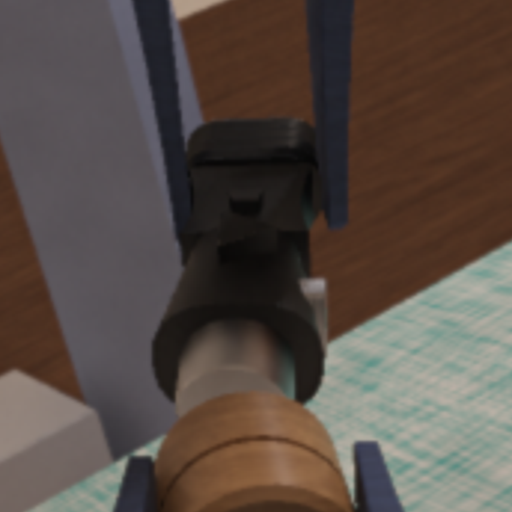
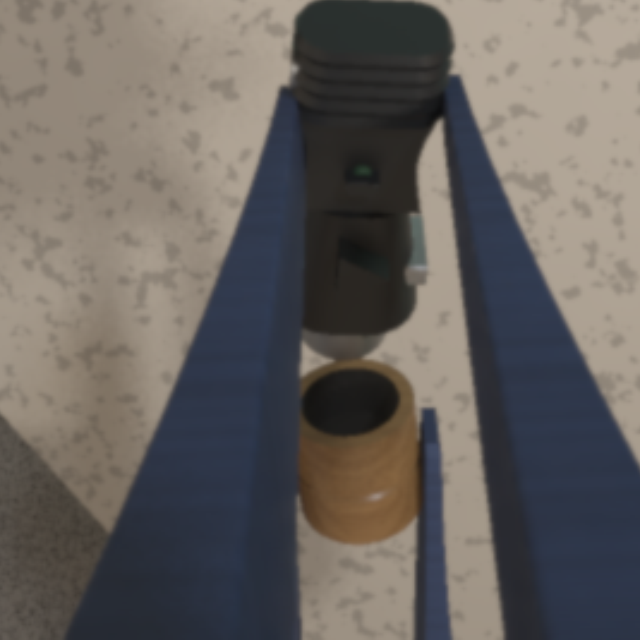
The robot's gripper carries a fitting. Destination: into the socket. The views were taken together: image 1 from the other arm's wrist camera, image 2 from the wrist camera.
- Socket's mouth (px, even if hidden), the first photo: (245, 473)
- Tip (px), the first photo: (233, 412)
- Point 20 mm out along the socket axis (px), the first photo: (230, 401)
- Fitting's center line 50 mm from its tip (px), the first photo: (250, 204)
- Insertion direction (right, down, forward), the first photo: [0.07, 0.47, -0.88]
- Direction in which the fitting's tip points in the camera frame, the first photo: [-0.07, 0.68, -0.73]
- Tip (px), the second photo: (341, 324)
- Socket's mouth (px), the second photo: (350, 400)
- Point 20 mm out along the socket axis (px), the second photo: (338, 310)
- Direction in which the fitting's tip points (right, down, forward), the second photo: [-0.06, 0.78, 0.62]
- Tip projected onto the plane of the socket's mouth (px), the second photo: (350, 400)
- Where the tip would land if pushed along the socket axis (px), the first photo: (246, 474)
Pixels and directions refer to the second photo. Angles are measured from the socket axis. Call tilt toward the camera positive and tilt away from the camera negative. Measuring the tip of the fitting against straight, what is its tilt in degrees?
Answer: -15°
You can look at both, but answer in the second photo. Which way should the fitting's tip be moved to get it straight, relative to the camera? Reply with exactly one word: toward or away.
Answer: toward
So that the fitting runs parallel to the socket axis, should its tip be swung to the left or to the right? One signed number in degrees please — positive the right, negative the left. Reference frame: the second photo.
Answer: 9
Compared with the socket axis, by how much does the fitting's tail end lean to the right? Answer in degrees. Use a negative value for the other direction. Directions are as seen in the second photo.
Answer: 9
